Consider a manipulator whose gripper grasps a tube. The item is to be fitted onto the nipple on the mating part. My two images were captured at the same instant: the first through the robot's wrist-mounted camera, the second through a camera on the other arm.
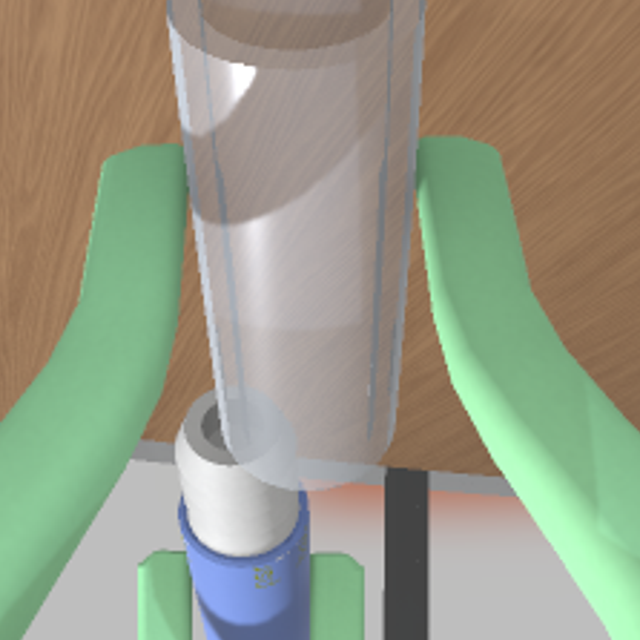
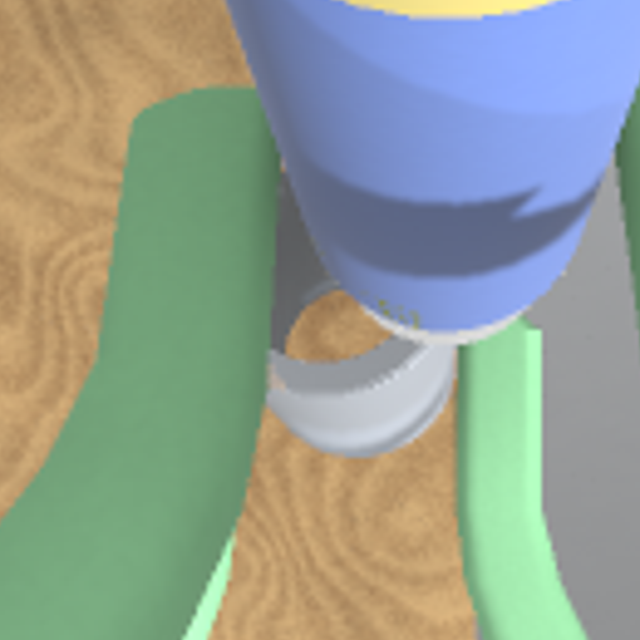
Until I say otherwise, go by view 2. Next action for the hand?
Move the tube 8.6 mm to the right. Then push it straight on.
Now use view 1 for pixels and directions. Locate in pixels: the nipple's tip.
(232, 424)
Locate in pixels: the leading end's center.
(308, 418)
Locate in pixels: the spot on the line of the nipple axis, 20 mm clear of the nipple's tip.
(218, 307)
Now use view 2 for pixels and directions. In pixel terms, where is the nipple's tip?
(444, 252)
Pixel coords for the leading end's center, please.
(322, 257)
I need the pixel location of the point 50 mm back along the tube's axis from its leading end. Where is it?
(355, 354)
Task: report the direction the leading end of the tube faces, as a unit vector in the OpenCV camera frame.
[-0.02, -0.17, -0.99]
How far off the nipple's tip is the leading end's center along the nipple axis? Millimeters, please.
1.1 mm
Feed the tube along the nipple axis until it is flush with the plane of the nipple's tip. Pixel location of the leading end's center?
(321, 254)
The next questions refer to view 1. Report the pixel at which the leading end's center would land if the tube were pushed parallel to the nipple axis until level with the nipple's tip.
(308, 424)
